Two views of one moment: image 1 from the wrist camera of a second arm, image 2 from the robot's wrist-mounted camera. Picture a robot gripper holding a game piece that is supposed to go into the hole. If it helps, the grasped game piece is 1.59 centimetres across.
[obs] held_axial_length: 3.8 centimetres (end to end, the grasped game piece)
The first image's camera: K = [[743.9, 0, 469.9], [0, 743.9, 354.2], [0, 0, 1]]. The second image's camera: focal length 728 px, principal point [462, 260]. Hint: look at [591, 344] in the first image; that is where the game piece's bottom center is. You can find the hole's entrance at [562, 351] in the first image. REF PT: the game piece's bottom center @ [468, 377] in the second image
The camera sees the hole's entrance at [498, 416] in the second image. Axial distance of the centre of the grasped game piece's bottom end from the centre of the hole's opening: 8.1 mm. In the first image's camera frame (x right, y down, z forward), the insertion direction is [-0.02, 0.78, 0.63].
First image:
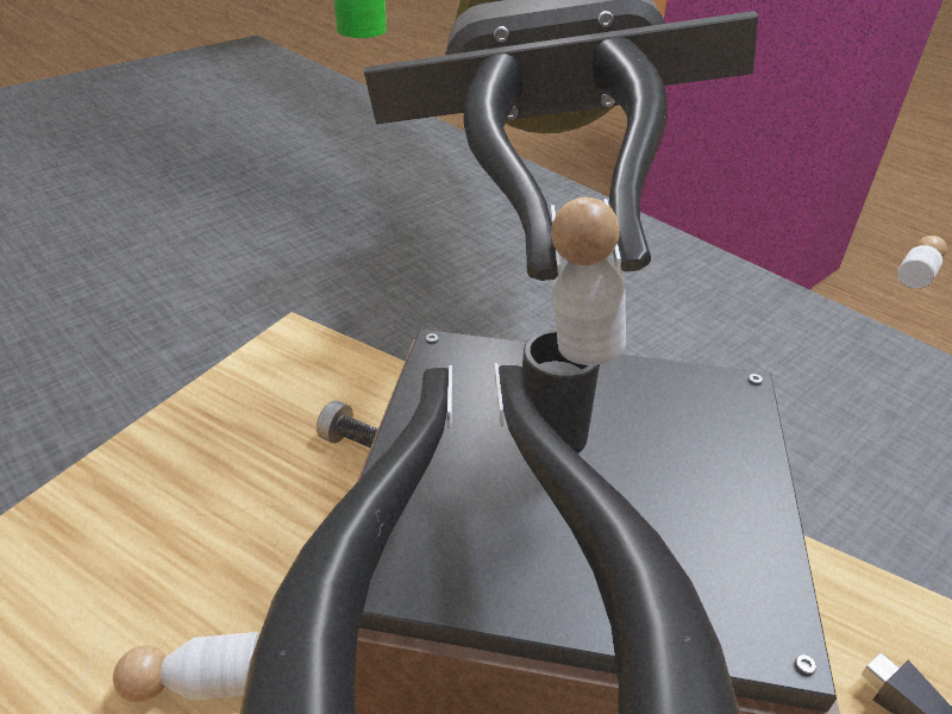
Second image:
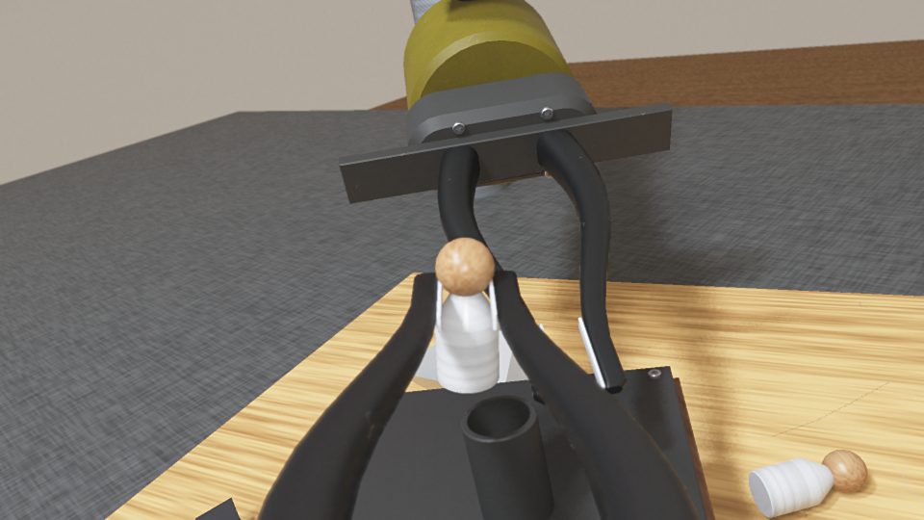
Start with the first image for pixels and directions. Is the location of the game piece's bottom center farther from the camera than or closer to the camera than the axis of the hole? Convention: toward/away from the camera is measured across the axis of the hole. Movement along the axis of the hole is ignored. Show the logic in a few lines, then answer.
The first image: bottom at [591, 344], hole at [562, 351]
The second image: bottom at [468, 377], hole at [498, 416]
Let g be the gap along the axis, d the offset away from the first image's camera, and s the offset to the right in the first image
s ≈ 6.9 mm
In the first image it looks 2.4 mm out along the axis: 0.78 g + 0.62 d - 0.01 s = 2.4
In the second image it looks 11.0 mm out along the axis: 0.83 g - 0.55 d + 0.12 s = 11.0
Solving: g = 8.1 mm, d = -6.2 mm
Answer: closer

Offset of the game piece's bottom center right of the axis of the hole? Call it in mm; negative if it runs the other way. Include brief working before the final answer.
Bottom at [591, 344], hole at [562, 351]
Gap along the axis ≈ 8.1 mm
Pushed straight in, it lands at [587, 371]
Its miss has a component of 28.1 px right
Scale that way ≈ 4.1 px/mm
Offset = 28.1 / 4.1 = 6.9 mm
Answer: +6.9

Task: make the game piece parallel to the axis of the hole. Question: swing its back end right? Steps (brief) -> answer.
Bottom at [591, 344]
30 mm back along its center line: [585, 234]
If it were straight, that would be at [608, 232]
The difference has a component of 23.2 px left
At about 4.8 px/mm, that's 23.2 / 4.8 = 4.8 mm
Its back end leans asin(4.8 / 30) = 9° that way, so its bottom points right
Answer: yes
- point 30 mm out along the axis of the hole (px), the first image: [574, 247]
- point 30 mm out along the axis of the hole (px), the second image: [475, 310]
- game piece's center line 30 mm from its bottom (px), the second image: [465, 269]
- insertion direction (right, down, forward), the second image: [0.20, 0.91, 0.37]
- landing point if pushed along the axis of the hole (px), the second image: [474, 404]

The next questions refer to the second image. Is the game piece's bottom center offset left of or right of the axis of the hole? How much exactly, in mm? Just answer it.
left, 5.2 mm
